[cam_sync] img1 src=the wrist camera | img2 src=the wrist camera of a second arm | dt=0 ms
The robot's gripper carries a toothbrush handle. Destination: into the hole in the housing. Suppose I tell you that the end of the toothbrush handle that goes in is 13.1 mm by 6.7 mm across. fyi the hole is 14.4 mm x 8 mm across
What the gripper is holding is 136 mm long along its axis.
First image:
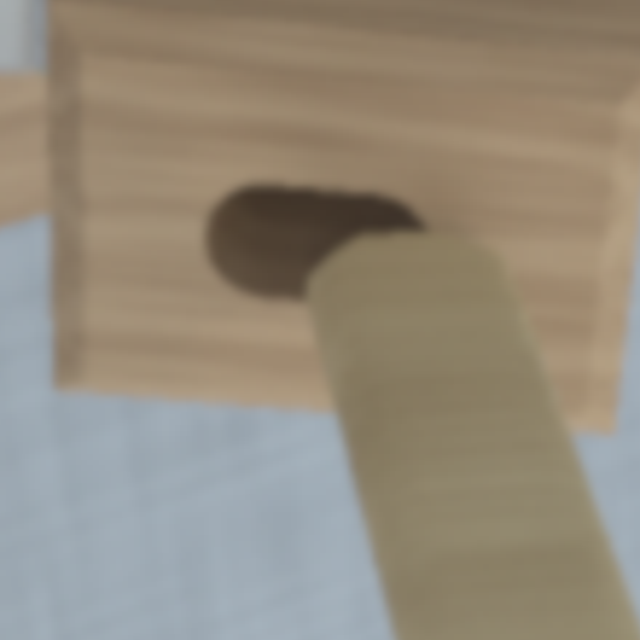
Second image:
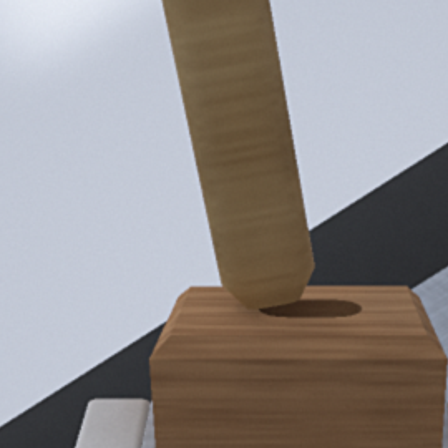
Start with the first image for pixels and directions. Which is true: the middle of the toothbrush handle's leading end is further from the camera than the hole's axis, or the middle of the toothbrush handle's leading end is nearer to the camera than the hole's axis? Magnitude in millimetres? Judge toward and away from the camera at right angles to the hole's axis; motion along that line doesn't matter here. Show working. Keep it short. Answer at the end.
The first image: leading end at (401, 262), hole at (319, 246)
The second image: leading end at (273, 302), hole at (310, 308)
Let g be the gap along the axis, d the offset away from the first image's camera, and s the offset to the right in the first image
s ≈ 5.2 mm
In the first image it looks 0.4 mm out along the axis: 0.45 g + 0.89 d - 0.03 s = 0.4
In the second image it looks 0.8 mm out along the axis: 0.95 g + 0.31 d = 0.8
Solving: g = 0.8 mm, d = 0.2 mm
So: 0.2 mm further

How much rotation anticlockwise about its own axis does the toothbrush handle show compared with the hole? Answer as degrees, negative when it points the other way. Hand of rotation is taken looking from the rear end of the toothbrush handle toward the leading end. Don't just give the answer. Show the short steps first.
Across its leading end, its midline runs from (339, 265) to (462, 259)
Matched to the hole, that would run from (339, 261) to (462, 262)
So it's rolled about 4° anticlockwise
So: 4

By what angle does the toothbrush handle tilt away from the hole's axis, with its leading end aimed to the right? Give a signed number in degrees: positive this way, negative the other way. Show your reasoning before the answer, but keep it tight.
Leading end at (401, 262)
30 mm back along its center line: (482, 521)
If it were straight, that would be at (392, 512)
The difference has a component of 91.0 px to the right
At about 17.96 px/mm, that's 91.0 / 17.96 = 5.1 mm
Its rear end leans asin(5.1 / 30) = 10° that way, so its leading end points to the left
So: -10

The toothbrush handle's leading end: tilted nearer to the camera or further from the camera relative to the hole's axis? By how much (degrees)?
1 degree nearer

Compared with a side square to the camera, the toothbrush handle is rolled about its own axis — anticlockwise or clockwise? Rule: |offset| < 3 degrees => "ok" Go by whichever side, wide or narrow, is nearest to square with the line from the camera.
clockwise
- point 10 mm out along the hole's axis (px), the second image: (310, 237)
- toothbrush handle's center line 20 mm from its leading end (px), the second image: (245, 158)
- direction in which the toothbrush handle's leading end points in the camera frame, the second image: [0.17, 0.93, 0.33]
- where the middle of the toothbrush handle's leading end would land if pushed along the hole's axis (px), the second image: (273, 307)
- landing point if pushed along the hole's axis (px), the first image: (401, 256)
